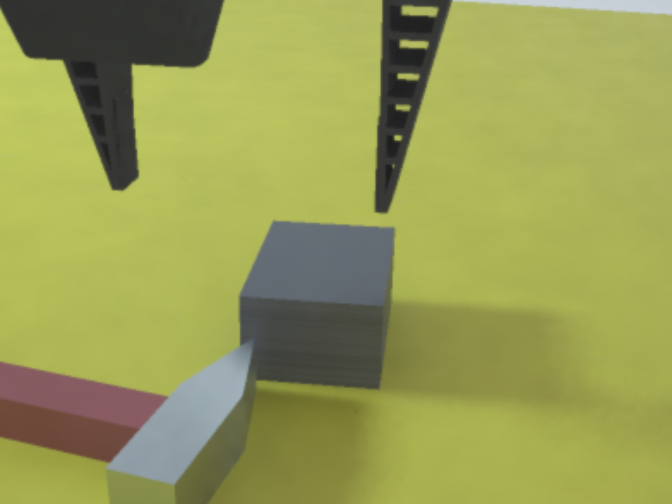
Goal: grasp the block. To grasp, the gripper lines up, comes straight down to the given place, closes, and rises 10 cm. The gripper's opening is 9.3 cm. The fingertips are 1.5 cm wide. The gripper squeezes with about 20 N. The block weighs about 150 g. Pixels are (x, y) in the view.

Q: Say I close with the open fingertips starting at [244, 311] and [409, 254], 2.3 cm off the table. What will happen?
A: A finger hits the block on the way in.
